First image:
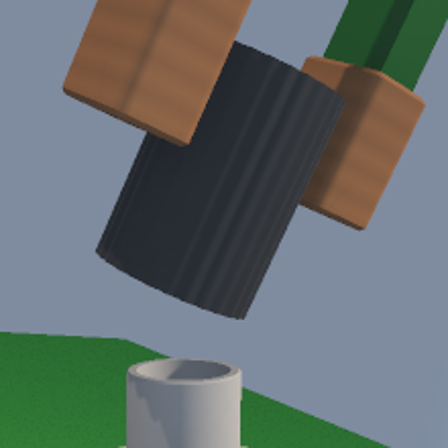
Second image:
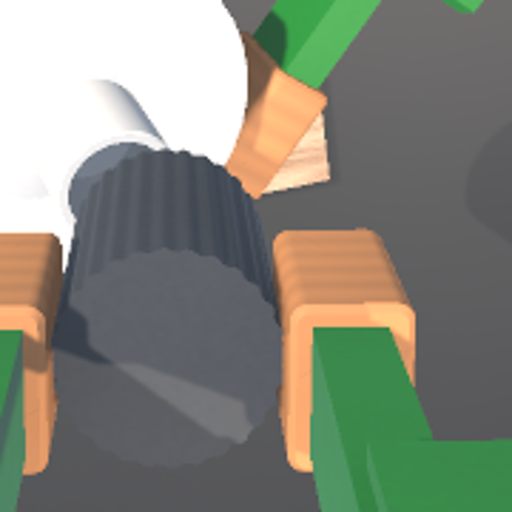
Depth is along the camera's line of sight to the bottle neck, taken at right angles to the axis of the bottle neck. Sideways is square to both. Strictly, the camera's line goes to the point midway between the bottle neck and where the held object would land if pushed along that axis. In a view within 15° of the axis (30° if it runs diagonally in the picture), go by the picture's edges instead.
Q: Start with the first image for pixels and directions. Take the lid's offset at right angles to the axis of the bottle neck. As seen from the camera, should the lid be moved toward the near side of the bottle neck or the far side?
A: far

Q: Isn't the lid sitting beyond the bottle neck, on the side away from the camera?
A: No

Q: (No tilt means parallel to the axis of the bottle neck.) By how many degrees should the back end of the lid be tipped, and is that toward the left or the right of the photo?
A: 24°, toward the left.

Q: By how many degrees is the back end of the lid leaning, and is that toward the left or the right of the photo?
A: 24°, toward the right.

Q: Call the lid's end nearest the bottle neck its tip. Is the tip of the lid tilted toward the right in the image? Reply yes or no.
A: no

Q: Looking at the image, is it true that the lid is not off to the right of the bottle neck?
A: Yes

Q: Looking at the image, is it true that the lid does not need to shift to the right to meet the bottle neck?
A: No
